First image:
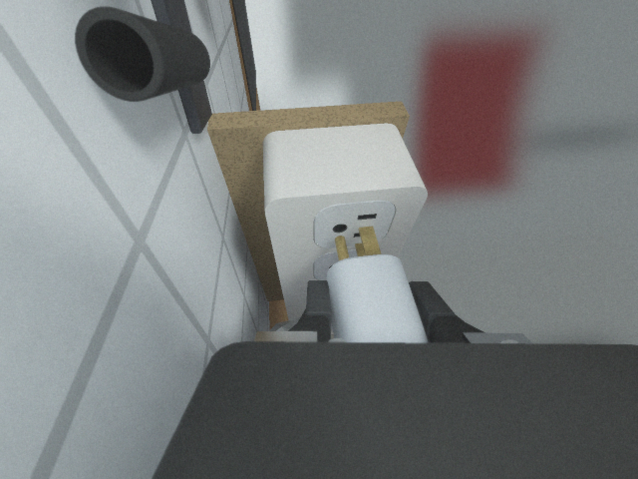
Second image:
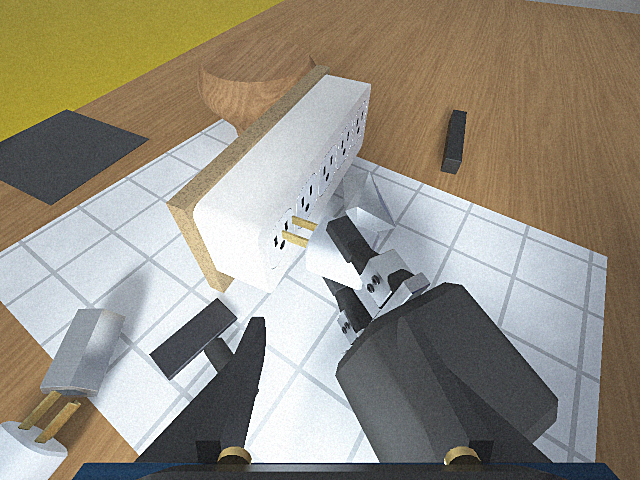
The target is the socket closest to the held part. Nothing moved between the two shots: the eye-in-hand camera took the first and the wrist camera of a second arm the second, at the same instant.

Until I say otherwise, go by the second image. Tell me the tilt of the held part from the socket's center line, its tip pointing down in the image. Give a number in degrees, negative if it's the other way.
0
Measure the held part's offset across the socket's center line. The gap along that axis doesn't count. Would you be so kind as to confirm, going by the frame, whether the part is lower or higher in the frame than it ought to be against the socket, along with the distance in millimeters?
Higher, 5 mm
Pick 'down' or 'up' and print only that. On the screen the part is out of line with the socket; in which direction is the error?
up
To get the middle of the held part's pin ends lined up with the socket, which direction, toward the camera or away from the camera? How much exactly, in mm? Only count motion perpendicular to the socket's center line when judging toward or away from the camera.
Toward, 3 mm
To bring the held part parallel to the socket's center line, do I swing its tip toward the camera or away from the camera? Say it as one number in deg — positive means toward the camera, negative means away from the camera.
0
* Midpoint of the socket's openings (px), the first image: x=353, y=227
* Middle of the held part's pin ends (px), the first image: x=352, y=236
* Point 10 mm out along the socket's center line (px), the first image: x=357, y=246
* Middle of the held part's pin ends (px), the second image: x=287, y=231
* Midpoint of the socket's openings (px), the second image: x=281, y=239
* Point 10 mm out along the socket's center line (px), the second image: x=296, y=244
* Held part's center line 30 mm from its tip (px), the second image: x=332, y=248
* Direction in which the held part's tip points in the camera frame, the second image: [-0.91, -0.33, 0.25]
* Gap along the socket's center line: 1 mm
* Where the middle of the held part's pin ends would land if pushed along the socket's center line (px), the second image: x=286, y=231
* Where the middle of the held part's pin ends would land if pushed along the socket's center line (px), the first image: x=352, y=235
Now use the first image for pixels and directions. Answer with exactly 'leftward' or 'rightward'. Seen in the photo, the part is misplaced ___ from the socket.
leftward
